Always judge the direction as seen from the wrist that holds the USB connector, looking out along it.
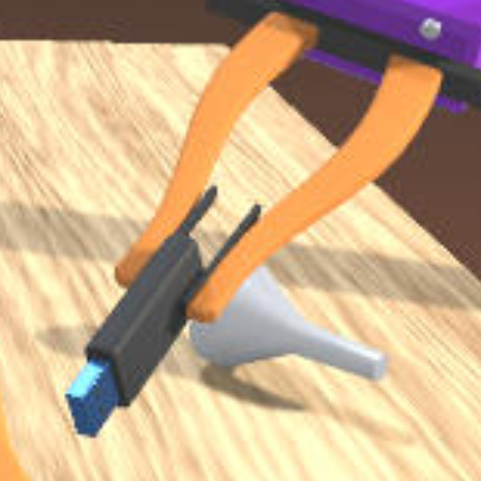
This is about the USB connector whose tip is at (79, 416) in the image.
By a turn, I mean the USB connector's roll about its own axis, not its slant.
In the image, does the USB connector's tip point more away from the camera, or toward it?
toward
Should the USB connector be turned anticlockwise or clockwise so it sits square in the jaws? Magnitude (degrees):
17.7° anticlockwise
